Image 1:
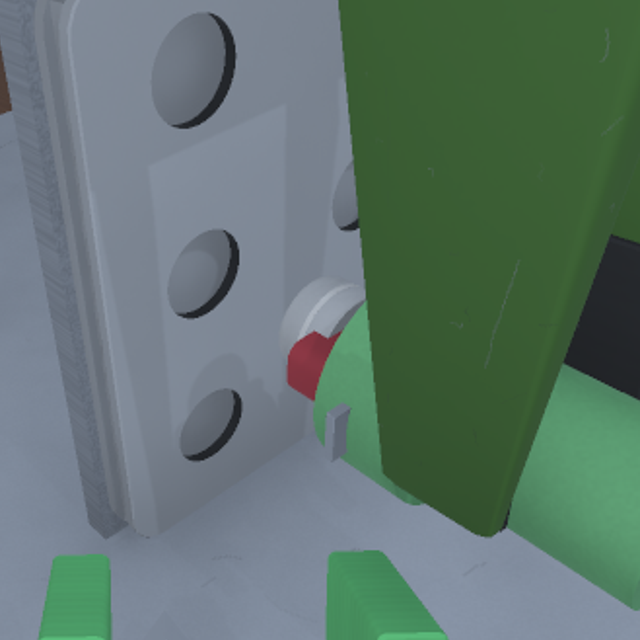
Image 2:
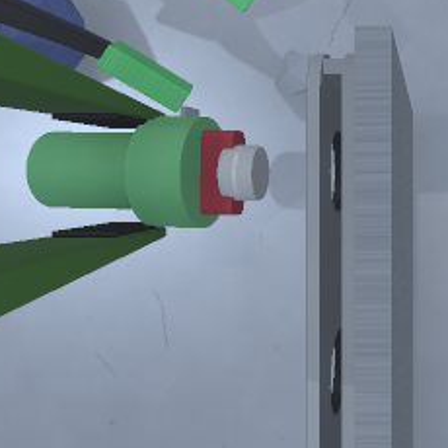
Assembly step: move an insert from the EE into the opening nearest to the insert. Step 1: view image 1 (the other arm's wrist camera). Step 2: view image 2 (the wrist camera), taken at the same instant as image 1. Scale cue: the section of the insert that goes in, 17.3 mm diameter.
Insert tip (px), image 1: (312, 319)
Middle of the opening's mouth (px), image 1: (204, 274)
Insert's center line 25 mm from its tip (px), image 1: (429, 385)
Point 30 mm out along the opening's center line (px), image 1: (317, 338)
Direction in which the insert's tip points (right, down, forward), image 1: [-0.58, -0.47, 0.66]
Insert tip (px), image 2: (260, 173)
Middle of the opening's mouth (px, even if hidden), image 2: (353, 172)
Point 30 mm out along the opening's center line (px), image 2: (259, 172)
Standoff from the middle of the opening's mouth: 28.4 mm
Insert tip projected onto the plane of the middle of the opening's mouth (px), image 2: (351, 173)
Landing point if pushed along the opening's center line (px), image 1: (204, 260)
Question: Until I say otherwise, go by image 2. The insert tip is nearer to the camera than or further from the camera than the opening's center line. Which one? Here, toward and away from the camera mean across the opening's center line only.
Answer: Nearer
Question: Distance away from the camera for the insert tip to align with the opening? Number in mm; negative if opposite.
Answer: +3.3
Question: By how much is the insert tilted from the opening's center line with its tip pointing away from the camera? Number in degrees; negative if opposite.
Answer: 0
